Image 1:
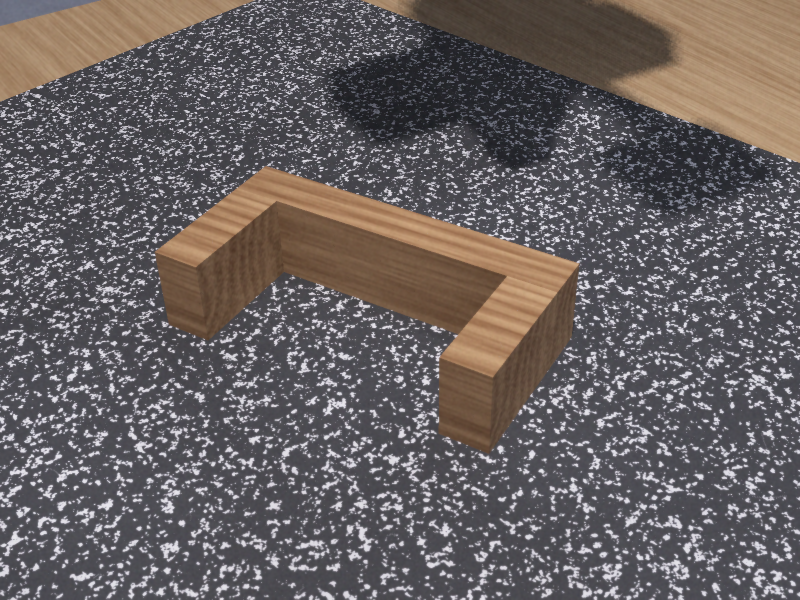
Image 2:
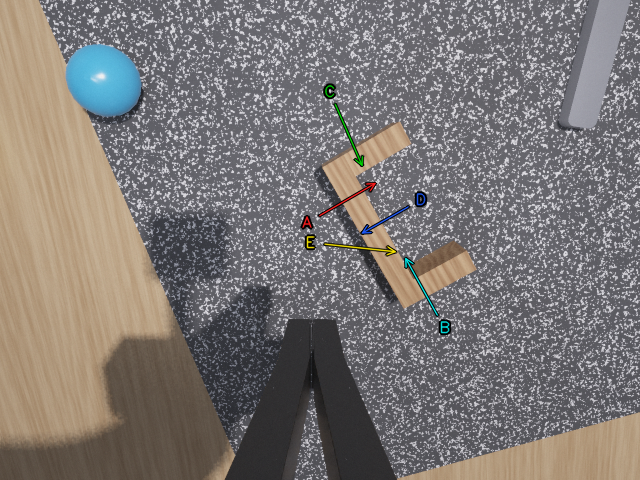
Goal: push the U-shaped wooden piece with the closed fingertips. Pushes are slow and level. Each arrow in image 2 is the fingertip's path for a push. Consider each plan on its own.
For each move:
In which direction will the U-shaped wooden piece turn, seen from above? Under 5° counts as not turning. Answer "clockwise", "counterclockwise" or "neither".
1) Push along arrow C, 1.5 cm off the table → neither
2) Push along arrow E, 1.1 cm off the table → counterclockwise
